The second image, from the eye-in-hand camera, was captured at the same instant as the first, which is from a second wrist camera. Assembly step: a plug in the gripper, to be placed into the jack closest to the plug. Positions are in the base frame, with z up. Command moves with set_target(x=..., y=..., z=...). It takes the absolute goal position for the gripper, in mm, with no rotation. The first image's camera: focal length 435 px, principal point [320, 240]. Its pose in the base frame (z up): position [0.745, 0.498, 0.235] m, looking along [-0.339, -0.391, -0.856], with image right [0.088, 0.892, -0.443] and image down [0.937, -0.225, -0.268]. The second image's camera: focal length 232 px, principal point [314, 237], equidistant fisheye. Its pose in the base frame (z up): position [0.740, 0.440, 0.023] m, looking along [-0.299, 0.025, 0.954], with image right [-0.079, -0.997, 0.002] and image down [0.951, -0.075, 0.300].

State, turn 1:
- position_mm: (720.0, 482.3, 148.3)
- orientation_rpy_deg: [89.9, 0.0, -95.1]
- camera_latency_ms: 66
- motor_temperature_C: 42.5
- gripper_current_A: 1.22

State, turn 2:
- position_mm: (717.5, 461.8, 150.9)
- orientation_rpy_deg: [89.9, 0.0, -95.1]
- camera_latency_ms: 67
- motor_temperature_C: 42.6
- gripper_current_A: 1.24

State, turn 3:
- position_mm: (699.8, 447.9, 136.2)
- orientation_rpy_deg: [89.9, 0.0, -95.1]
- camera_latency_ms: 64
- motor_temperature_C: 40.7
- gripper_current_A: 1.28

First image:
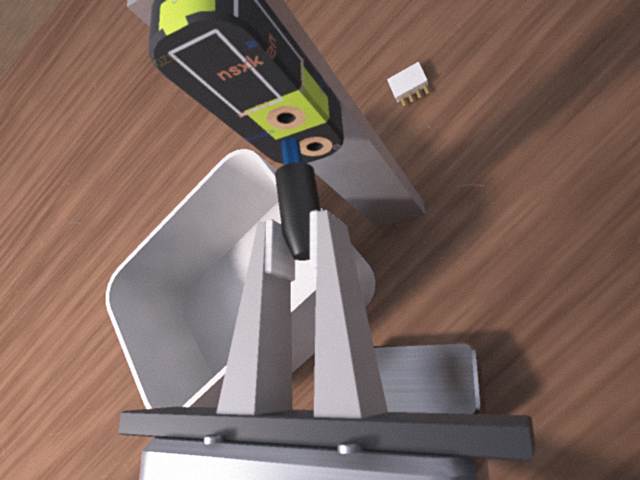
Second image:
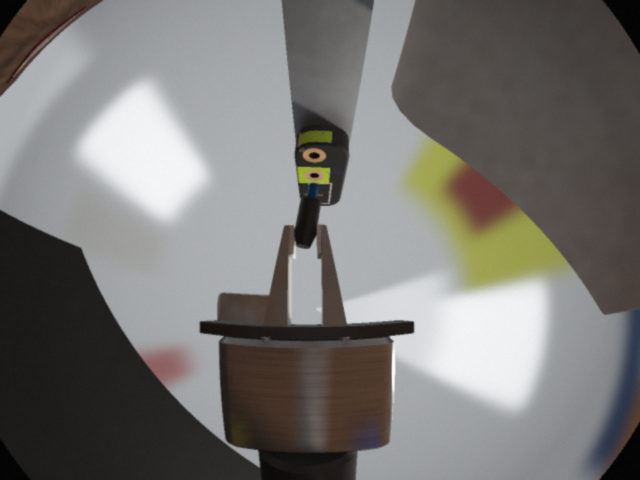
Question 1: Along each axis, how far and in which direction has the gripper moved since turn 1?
(-20.2, -34.4, -12.1)
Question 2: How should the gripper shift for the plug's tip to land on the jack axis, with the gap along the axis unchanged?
set_target(x=699.8, y=447.9, z=138.0)
